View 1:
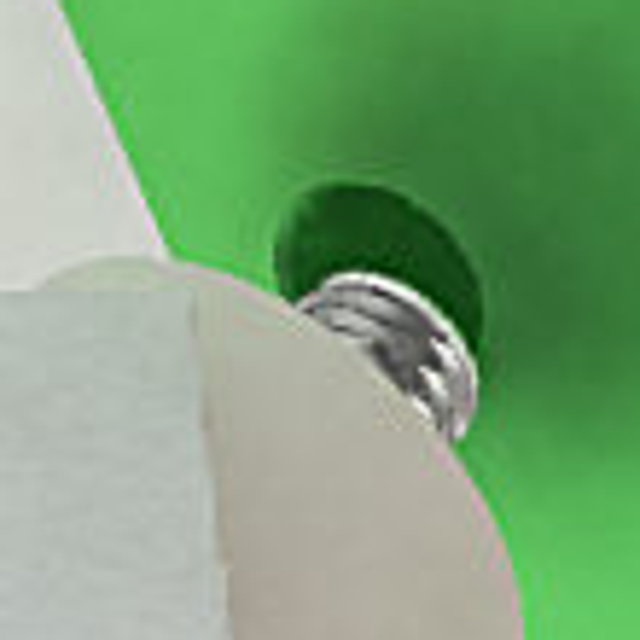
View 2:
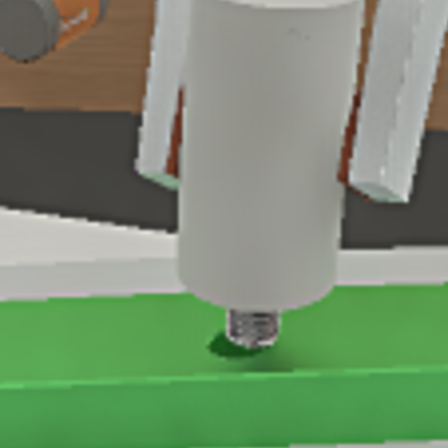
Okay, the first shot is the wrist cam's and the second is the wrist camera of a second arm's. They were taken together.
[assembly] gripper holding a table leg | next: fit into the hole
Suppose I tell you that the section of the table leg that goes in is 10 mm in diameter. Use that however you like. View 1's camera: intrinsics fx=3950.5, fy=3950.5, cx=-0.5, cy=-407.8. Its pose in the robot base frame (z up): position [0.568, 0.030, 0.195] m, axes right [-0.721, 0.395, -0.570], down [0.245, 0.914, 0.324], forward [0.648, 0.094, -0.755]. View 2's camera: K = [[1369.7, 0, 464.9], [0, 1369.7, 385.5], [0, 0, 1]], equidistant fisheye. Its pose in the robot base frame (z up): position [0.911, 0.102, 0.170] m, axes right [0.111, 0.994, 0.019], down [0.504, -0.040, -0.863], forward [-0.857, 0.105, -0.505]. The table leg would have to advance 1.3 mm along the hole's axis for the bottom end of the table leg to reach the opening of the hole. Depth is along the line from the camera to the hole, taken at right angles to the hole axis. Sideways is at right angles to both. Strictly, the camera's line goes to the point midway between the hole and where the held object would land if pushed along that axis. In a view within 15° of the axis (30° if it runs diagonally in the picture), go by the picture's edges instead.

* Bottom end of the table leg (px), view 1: (395, 352)
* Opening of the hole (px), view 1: (378, 291)
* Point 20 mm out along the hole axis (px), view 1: (156, 495)
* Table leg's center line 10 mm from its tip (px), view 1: (287, 474)
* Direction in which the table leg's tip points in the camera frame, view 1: [0.57, -0.44, 0.69]
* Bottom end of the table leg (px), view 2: (252, 334)
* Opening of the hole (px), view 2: (238, 342)
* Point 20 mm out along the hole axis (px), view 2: (231, 243)
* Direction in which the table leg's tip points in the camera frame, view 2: [-0.14, 0.82, 0.55]
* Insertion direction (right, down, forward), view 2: [-0.02, 0.86, 0.51]
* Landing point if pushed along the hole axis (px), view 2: (252, 340)
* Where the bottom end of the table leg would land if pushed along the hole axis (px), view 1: (408, 339)

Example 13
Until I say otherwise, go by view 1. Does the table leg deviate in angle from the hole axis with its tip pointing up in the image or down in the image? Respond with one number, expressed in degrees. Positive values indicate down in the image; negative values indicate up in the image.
-4

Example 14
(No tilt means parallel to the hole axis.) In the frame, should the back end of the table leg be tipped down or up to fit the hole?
up

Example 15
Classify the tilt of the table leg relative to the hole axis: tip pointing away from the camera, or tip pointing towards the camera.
Towards

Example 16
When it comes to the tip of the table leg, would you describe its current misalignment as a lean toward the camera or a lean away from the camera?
Toward
